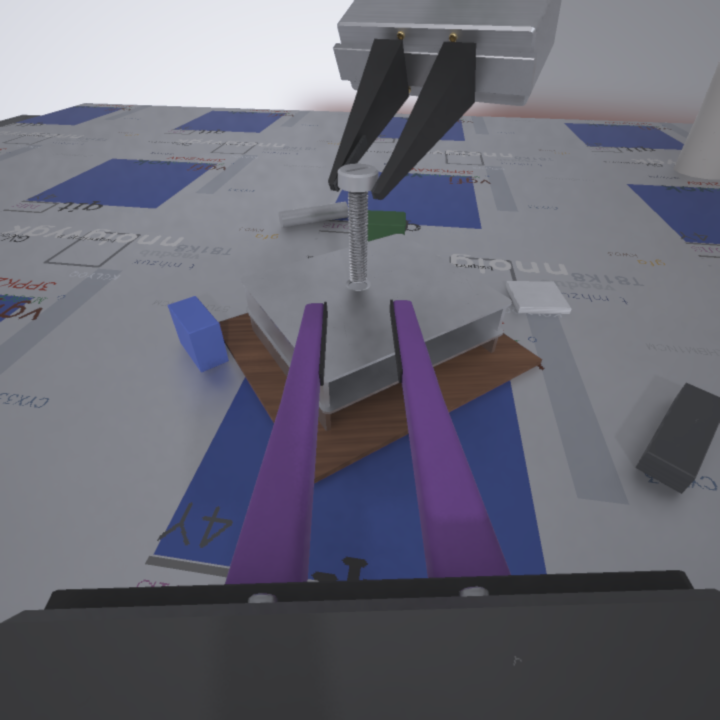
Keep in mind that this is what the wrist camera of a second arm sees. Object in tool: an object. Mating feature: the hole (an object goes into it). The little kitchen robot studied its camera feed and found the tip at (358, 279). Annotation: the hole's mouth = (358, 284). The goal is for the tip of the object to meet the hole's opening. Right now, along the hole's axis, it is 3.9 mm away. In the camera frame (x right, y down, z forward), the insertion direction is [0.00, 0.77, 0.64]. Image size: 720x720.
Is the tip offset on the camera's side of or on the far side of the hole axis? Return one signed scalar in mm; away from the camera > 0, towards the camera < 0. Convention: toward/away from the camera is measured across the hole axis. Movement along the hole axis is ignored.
0
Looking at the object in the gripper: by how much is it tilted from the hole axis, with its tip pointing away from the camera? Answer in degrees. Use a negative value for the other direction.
0
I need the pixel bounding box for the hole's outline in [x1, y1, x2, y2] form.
[348, 279, 367, 289]
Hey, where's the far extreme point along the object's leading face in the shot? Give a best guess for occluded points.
(358, 274)
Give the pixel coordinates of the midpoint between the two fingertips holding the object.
(354, 191)
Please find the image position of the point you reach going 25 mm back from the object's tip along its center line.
(358, 244)
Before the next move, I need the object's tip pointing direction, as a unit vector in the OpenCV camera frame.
[0.00, 0.77, 0.64]
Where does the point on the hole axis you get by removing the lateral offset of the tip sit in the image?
(358, 279)
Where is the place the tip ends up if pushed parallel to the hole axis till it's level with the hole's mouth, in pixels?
(358, 284)
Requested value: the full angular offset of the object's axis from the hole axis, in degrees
0
